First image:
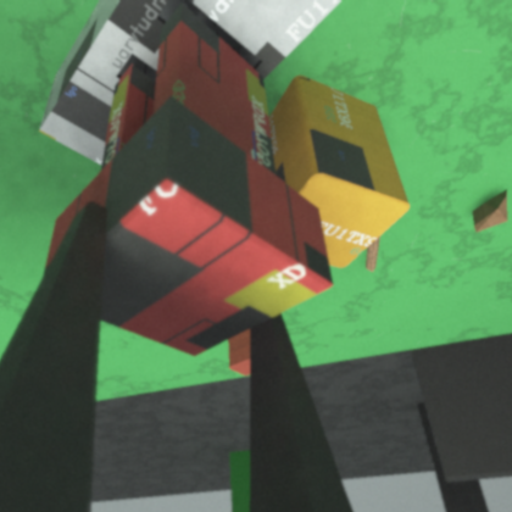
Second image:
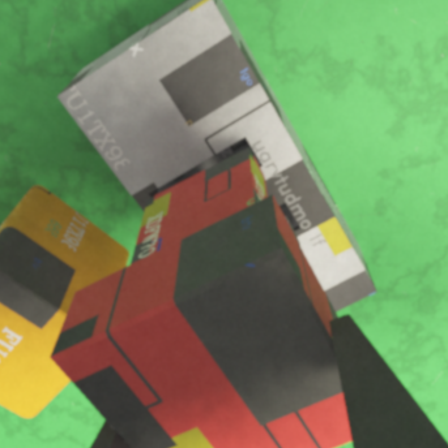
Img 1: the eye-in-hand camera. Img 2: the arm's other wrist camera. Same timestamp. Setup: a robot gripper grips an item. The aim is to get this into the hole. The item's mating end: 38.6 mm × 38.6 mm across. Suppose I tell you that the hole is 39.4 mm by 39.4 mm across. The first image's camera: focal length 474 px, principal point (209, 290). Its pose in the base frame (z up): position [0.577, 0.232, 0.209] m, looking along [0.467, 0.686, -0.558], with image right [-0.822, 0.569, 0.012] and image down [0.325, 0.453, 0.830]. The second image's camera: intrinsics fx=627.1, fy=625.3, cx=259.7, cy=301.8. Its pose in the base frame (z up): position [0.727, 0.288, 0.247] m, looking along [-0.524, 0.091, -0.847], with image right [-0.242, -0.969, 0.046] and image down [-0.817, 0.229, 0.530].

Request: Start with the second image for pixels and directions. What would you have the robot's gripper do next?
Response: Roll the item 3° counterclockwise, as seen from its rear end. Then push it straight in.
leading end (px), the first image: (188, 81)
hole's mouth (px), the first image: (188, 69)
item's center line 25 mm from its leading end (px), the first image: (187, 124)
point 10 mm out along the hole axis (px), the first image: (188, 84)
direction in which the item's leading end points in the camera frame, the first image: [-0.01, -0.83, 0.56]
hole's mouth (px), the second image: (226, 211)
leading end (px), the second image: (225, 220)
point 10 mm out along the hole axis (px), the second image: (226, 223)
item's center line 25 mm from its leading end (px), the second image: (225, 254)
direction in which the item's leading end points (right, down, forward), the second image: [-0.05, -0.53, 0.85]
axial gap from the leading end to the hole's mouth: 7.6 mm
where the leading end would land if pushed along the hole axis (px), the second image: (225, 211)
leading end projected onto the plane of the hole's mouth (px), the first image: (189, 69)
